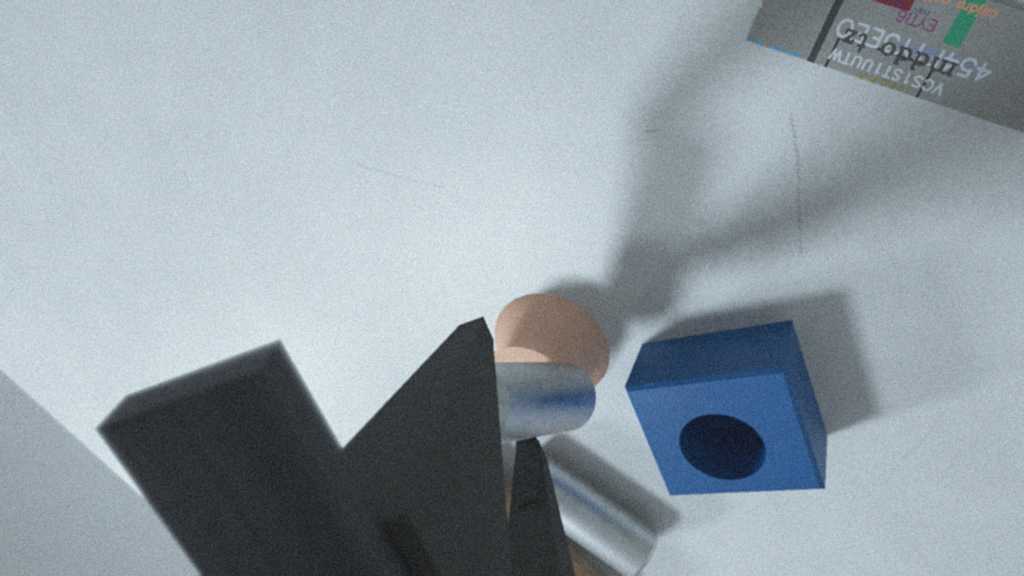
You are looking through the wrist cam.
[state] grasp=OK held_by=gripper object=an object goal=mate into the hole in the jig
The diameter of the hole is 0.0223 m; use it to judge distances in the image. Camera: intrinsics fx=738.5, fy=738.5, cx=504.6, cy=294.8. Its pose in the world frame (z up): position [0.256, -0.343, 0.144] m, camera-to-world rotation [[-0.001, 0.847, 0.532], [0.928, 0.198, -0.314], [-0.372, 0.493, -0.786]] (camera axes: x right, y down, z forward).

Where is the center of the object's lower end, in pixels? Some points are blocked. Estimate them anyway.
[567, 396]
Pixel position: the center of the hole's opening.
[721, 447]
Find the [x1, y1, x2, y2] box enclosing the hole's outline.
[679, 413, 765, 479]
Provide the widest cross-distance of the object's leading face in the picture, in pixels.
56
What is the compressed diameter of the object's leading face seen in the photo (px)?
50
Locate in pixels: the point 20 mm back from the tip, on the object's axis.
[531, 399]
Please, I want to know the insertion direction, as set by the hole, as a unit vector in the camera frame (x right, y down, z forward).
[0.37, -0.49, 0.79]
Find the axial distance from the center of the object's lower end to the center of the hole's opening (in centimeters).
0.44
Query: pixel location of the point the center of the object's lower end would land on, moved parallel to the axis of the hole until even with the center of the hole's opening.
[572, 386]
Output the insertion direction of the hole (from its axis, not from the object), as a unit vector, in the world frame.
[0.00, 0.00, -1.00]
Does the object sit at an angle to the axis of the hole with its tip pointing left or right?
Right
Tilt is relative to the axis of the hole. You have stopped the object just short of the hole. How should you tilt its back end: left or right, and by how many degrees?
Right, 17°
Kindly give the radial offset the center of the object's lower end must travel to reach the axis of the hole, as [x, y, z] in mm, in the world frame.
[7.9, 41.5, 0.0]
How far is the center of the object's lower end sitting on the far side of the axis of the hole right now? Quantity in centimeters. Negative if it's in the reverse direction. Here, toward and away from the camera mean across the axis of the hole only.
-0.13
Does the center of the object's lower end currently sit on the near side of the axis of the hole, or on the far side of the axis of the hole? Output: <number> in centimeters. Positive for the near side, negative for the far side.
0.13
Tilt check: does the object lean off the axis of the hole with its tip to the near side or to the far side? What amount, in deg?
30° to the far side
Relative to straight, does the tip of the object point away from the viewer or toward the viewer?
away
